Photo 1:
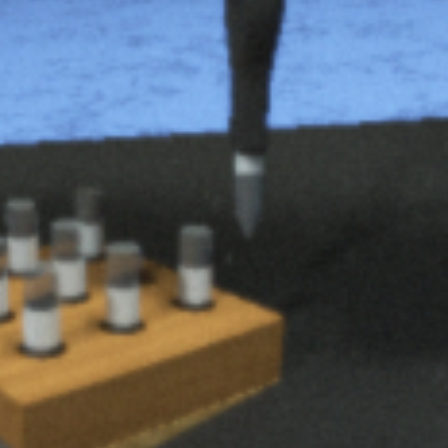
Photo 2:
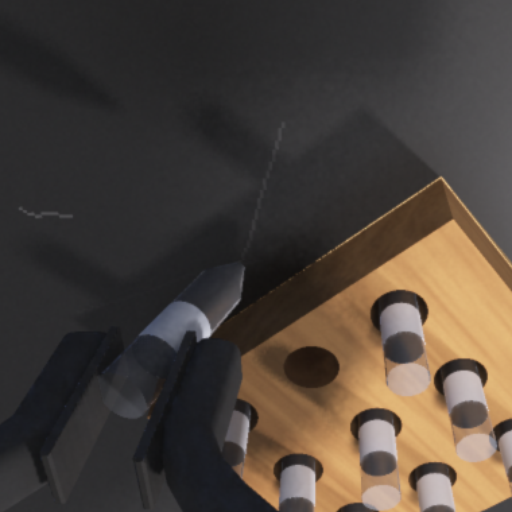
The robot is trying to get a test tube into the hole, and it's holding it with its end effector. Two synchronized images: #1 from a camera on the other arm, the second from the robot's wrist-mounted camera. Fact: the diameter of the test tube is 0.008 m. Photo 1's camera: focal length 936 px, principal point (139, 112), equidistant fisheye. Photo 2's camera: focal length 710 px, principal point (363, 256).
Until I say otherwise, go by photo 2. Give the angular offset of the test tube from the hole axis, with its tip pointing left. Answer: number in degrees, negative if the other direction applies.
-21

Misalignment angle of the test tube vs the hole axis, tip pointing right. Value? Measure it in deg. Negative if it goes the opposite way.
21

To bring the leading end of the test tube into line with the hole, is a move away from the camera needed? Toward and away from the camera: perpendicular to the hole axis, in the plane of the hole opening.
yes

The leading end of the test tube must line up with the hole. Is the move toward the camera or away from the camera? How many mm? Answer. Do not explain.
away, 29.7 mm
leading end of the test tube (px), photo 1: (248, 236)
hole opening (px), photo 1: (138, 278)
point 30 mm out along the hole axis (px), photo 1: (139, 171)
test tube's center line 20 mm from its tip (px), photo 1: (250, 166)
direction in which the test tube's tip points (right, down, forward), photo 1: [-0.04, 0.98, -0.18]
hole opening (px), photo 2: (311, 367)
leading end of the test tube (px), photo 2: (239, 266)
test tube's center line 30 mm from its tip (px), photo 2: (143, 371)
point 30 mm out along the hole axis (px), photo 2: (308, 482)
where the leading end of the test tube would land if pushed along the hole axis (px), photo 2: (243, 242)
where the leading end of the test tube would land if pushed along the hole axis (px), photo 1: (247, 264)
